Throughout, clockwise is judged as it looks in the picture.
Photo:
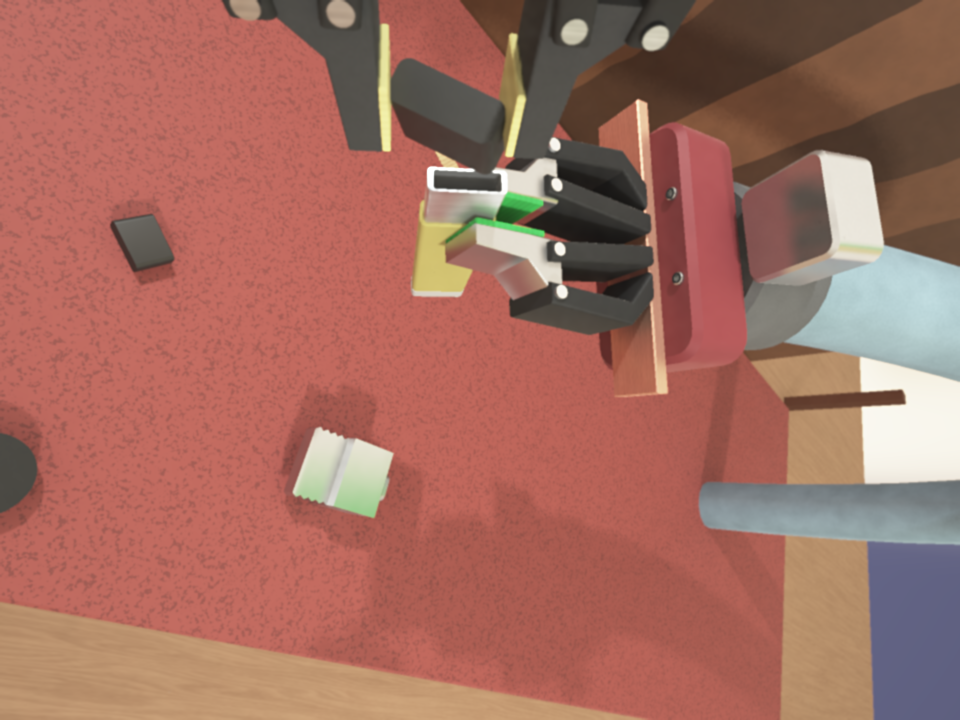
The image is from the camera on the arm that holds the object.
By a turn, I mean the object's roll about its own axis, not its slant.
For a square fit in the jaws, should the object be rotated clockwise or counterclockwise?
counterclockwise
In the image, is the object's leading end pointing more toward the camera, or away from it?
away
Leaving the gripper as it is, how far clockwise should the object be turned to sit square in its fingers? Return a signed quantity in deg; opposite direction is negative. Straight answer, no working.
-27
